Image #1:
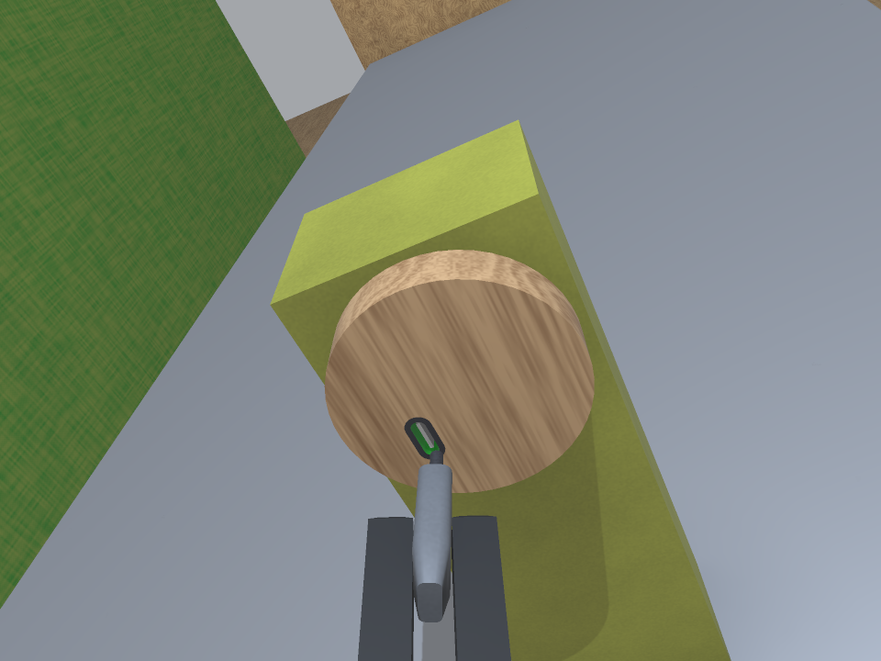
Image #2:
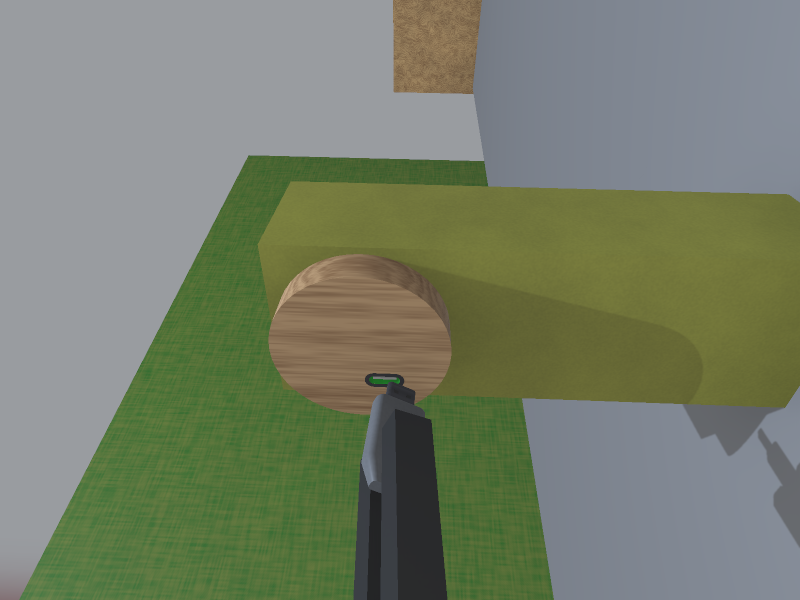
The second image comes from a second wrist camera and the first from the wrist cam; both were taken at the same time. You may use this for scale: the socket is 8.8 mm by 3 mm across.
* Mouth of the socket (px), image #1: (425, 438)
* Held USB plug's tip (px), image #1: (436, 466)
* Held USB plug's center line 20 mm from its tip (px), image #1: (432, 545)
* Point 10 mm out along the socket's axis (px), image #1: (423, 475)
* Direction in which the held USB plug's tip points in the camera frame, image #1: [0.03, -0.50, 0.87]
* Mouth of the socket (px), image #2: (384, 380)
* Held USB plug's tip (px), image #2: (401, 388)
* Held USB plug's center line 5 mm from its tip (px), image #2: (399, 401)
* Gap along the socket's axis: 3 mm
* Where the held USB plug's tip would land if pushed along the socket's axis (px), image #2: (402, 380)
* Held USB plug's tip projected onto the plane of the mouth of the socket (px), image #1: (437, 455)

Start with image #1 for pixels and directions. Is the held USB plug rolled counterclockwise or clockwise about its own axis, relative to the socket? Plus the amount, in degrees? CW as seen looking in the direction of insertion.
24° clockwise

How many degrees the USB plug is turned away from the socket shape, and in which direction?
24° clockwise

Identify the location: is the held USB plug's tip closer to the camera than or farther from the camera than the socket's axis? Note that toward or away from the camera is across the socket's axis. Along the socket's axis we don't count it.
Farther

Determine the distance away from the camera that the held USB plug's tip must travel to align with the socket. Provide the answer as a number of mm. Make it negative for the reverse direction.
-4

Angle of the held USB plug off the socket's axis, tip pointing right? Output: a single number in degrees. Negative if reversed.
1

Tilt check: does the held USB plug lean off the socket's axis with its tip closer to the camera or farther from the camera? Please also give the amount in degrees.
3° farther

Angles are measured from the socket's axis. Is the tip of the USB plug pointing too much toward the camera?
No
